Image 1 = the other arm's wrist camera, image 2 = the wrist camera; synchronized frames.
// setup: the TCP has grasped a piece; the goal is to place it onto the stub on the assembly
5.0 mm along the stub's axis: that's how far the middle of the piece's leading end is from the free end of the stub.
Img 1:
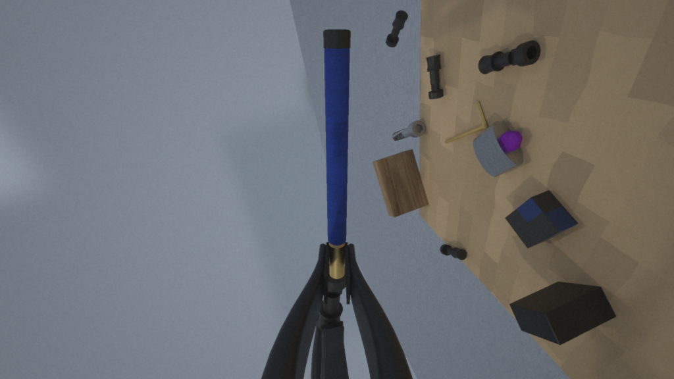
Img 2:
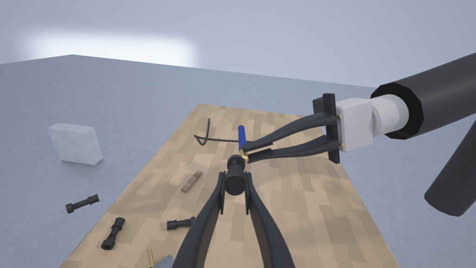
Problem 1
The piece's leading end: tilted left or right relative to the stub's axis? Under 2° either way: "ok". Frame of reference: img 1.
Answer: right
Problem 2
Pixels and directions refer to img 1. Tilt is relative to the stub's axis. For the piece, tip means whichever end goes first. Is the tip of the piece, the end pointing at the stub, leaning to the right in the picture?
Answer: Yes
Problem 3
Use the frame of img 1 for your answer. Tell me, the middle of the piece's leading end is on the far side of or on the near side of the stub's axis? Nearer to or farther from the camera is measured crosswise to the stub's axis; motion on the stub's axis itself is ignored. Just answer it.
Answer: far side
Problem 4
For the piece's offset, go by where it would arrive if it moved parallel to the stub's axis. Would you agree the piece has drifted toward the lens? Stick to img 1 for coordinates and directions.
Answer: No
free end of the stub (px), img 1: (336, 275)
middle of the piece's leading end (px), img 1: (334, 272)
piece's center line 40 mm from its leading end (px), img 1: (330, 313)
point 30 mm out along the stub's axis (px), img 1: (336, 309)
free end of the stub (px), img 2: (244, 160)
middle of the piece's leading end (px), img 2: (236, 162)
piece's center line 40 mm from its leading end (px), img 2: (235, 180)
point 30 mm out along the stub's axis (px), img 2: (245, 174)
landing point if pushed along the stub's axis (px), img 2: (236, 160)
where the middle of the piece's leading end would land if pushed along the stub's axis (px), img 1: (334, 266)
